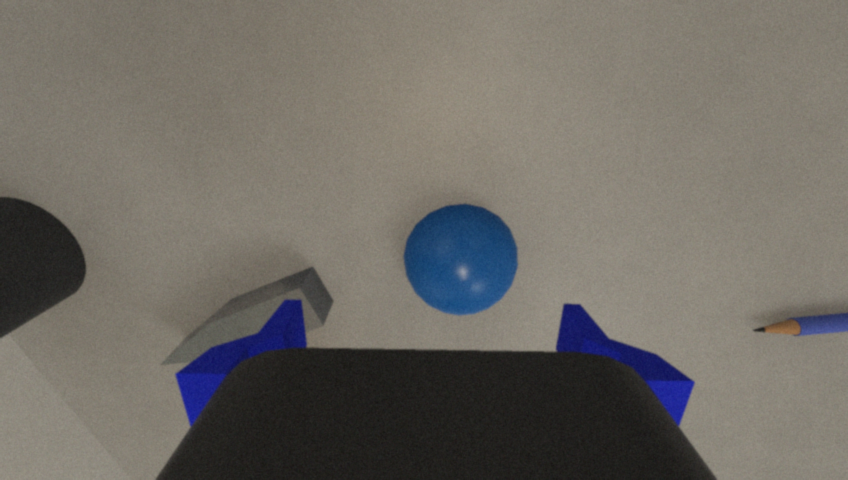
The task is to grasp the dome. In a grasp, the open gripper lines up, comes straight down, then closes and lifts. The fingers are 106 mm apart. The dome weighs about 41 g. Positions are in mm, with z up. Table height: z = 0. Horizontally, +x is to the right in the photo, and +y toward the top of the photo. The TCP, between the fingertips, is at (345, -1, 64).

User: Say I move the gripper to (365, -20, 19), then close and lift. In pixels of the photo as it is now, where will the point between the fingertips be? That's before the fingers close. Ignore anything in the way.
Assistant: (466, 304)

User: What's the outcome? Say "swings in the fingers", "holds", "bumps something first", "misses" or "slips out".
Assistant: slips out

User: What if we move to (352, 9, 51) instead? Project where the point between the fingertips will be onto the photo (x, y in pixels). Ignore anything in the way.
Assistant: (447, 288)

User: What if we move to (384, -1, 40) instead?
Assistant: (512, 295)

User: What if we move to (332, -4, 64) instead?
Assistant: (398, 331)

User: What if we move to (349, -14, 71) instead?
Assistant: (440, 362)

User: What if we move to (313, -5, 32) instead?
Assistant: (366, 293)

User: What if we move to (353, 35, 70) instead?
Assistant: (452, 251)
